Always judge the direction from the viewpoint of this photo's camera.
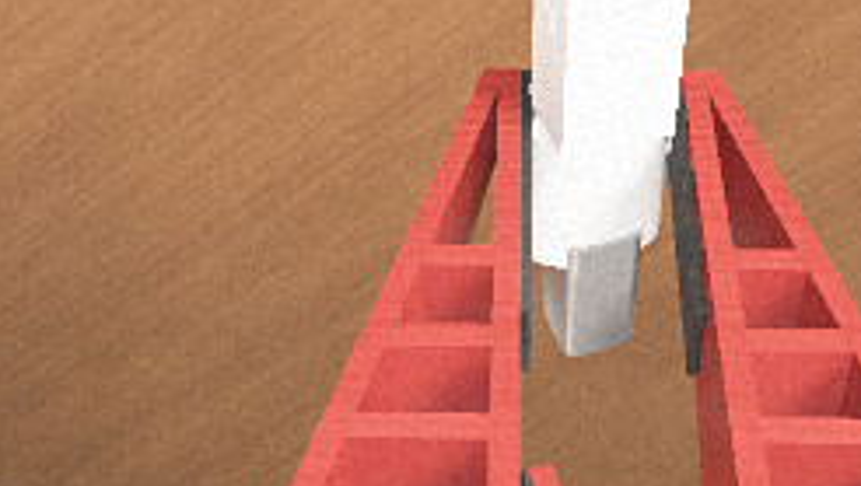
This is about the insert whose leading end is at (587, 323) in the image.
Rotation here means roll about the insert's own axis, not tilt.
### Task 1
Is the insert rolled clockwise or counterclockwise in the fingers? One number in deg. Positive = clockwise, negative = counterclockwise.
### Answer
-19.9
